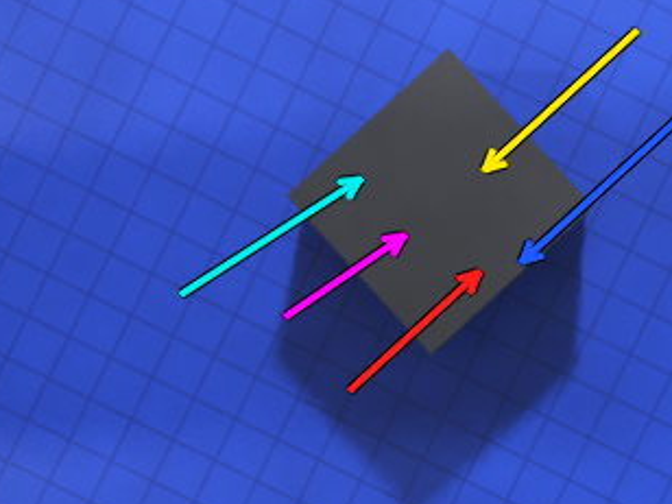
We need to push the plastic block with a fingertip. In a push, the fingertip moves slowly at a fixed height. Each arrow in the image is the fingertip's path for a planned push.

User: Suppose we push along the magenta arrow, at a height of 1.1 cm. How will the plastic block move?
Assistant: It slides along with almost no turn.
